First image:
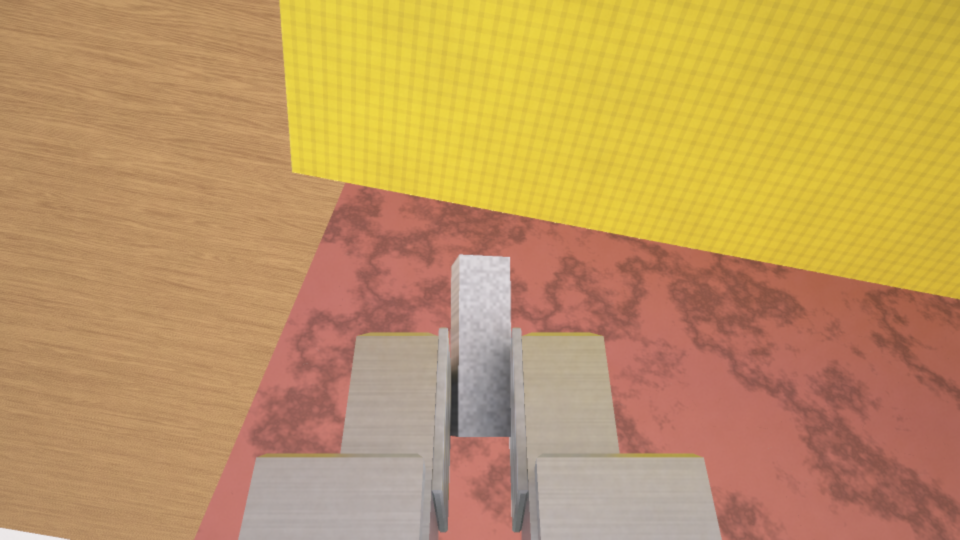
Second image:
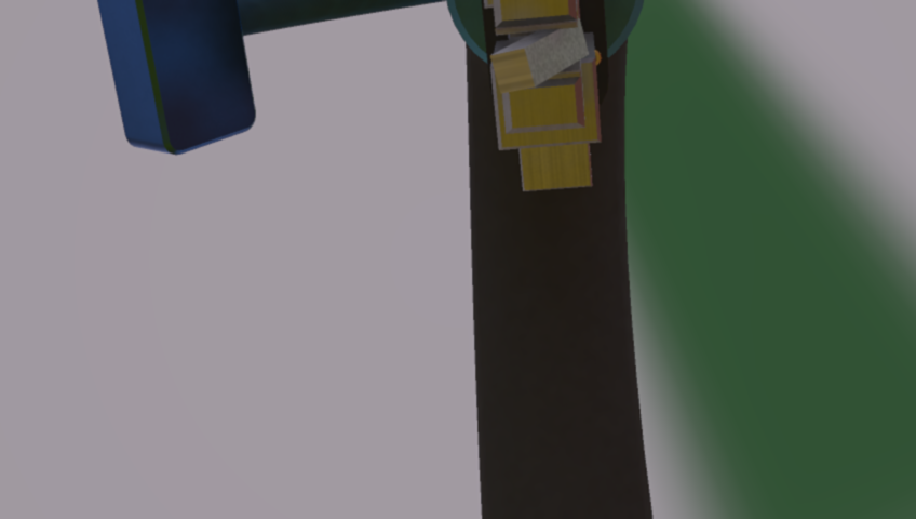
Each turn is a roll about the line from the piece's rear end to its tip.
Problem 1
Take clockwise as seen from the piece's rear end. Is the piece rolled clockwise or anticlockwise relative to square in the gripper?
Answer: Clockwise
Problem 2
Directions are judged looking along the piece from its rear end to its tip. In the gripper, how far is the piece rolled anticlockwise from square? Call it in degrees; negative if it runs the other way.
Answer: -11
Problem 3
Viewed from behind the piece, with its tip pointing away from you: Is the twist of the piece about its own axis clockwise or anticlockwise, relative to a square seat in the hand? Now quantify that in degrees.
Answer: Clockwise, 11°
